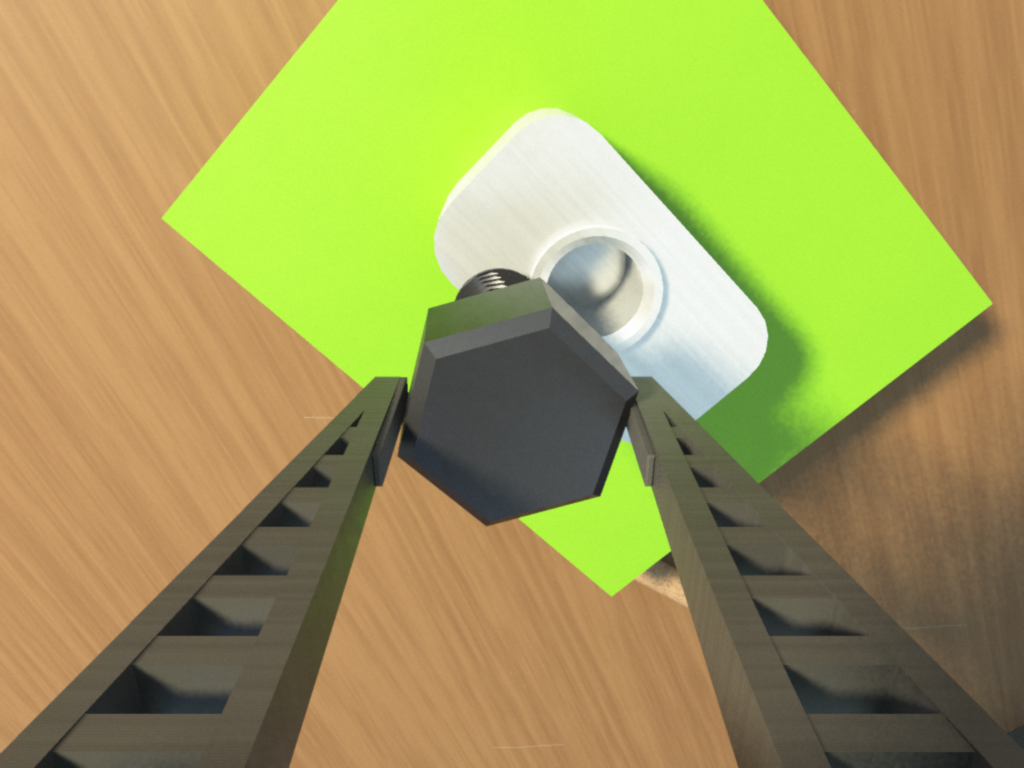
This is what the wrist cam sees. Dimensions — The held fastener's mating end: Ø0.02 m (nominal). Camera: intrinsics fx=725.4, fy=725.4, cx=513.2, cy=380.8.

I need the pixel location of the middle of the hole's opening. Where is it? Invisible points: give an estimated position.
(595, 294)
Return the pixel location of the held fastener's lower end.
(498, 312)
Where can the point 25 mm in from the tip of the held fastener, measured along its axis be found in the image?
(506, 355)
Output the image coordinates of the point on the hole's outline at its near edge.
(587, 246)
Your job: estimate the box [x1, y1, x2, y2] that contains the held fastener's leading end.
[455, 270, 541, 352]
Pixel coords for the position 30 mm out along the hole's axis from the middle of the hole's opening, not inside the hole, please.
(616, 344)
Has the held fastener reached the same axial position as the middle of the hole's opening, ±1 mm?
yes
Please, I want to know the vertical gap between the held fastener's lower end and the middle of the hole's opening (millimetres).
1
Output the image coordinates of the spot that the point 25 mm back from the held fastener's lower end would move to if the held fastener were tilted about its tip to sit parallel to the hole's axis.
(498, 355)
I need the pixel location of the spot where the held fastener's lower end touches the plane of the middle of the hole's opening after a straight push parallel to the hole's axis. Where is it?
(498, 311)
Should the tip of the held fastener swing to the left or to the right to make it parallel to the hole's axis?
right
